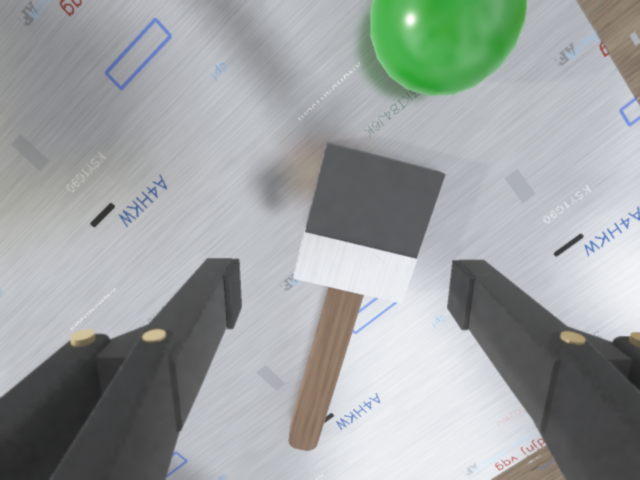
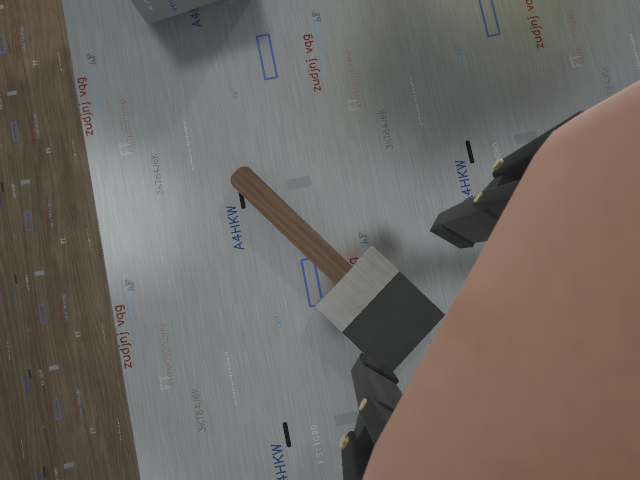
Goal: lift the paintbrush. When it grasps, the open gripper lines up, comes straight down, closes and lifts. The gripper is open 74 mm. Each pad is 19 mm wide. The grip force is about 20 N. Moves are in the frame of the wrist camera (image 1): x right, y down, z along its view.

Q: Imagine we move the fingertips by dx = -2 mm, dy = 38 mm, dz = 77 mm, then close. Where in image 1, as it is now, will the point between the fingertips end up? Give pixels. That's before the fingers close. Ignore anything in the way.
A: (332, 337)

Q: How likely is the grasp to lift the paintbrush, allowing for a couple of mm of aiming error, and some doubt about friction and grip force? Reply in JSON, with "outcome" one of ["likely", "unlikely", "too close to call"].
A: {"outcome": "unlikely"}

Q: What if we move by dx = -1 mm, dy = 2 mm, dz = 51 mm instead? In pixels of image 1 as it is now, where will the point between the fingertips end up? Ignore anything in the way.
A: (336, 276)

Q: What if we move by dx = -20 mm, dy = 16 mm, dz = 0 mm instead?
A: (290, 329)
